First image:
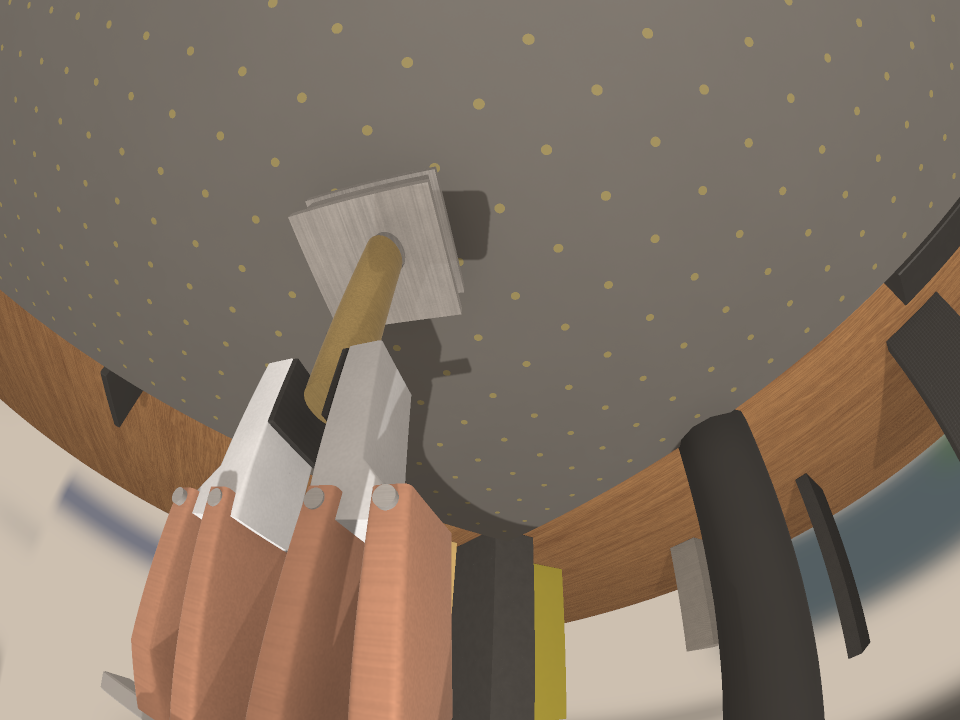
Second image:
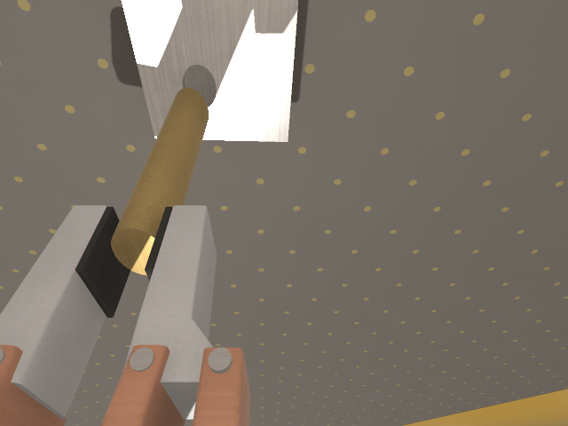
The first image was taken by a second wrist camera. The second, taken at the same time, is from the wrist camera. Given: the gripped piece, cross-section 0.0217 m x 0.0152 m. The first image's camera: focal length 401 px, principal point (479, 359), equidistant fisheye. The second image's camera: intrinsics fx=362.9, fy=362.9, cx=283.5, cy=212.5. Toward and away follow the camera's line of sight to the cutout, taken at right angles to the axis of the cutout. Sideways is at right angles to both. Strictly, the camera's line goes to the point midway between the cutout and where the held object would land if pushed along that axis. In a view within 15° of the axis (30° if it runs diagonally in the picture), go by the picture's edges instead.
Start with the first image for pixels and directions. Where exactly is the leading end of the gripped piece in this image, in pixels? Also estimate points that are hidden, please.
(384, 256)
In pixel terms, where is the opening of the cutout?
(388, 252)
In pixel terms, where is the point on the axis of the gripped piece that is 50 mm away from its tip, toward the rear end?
(357, 331)
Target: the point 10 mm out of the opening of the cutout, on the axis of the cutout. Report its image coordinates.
(383, 262)
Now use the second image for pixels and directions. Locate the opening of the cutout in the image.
(199, 87)
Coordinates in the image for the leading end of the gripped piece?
(191, 110)
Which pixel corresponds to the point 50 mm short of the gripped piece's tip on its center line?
(166, 180)
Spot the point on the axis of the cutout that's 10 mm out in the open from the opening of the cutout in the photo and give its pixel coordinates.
(196, 98)
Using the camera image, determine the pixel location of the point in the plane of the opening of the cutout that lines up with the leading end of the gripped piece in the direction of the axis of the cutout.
(195, 95)
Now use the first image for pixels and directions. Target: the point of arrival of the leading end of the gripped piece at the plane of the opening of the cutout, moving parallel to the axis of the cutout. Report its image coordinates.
(390, 243)
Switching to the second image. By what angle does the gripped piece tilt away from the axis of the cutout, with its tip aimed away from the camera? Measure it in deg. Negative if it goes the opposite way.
+1
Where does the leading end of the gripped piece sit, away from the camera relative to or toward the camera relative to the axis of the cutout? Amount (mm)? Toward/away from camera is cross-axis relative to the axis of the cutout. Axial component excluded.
Away, 5 mm
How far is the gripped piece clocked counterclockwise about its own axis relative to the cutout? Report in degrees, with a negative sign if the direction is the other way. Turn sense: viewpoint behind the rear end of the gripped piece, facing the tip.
+3
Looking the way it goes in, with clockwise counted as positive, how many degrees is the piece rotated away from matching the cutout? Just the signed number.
-3
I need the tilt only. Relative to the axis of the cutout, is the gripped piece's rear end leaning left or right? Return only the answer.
Left
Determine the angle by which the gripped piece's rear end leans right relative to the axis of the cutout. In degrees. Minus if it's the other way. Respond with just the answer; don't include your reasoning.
-3
